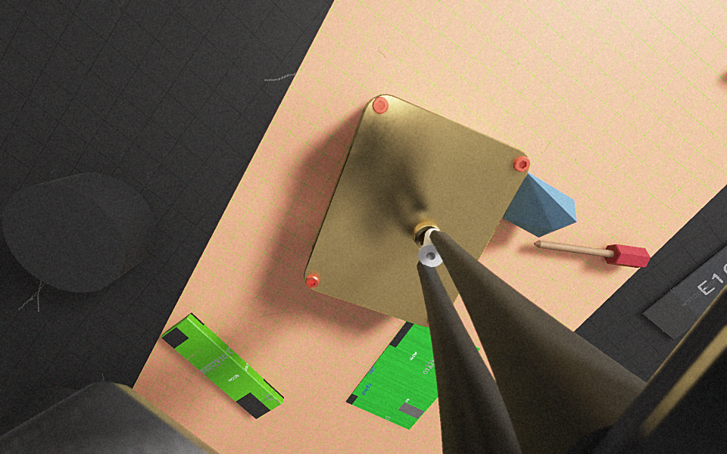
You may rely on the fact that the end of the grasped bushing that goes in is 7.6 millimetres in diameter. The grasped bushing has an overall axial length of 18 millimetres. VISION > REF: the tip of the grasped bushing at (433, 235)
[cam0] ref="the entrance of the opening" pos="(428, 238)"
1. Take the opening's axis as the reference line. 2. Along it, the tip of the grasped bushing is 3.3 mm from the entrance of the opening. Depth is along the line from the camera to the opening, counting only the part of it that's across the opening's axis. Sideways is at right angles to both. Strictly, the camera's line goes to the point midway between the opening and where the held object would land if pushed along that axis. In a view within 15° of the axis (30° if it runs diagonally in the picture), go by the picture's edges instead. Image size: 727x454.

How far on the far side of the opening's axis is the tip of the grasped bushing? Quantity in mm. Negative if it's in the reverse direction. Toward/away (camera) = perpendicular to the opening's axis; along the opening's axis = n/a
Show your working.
Tip at (433, 235), opening at (428, 238)
Gap along the axis ≈ 3.3 mm
Pushed straight in, it lands at (431, 233)
Its miss has a component of 3.0 px toward the camera
Scale that way ≈ 1.97 px/mm
Offset = 3.0 / 1.97 = 1.5 mm
So: -1.5
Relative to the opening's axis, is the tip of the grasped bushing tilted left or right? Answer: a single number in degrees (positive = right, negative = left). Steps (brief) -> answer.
Tip at (433, 235)
10 mm back along its center line: (432, 246)
If it were straight, that would be at (438, 244)
The difference has a component of 6.5 px left
At about 2.38 px/mm, that's 6.5 / 2.38 = 2.7 mm
Its tail end leans asin(2.7 / 10) = 16° that way, so its tip points right
So: 16
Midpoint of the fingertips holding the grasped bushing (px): (431, 249)
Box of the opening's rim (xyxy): [418, 229, 437, 247]
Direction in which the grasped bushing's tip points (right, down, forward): [0.25, -0.44, 0.86]
